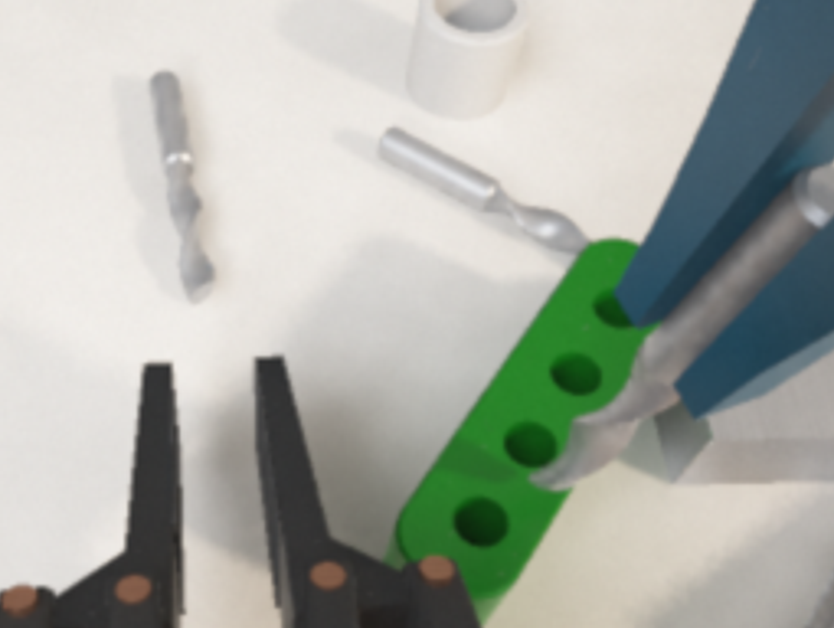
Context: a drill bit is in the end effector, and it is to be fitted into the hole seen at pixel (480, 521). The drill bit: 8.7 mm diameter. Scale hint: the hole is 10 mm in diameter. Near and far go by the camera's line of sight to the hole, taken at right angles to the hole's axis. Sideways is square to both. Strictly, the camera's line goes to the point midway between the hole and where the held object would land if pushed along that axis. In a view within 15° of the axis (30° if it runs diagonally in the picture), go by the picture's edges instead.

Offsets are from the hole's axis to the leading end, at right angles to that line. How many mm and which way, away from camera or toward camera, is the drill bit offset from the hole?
11.0 mm away from the camera.
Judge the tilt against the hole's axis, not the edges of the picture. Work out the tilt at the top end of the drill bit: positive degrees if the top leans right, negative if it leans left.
+6°
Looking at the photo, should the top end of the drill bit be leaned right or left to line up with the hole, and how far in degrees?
Left, 6°
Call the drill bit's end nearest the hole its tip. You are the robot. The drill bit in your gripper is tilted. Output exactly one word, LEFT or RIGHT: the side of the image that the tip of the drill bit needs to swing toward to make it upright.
RIGHT
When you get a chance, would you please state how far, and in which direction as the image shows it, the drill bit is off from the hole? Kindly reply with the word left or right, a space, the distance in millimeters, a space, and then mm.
right 6.8 mm
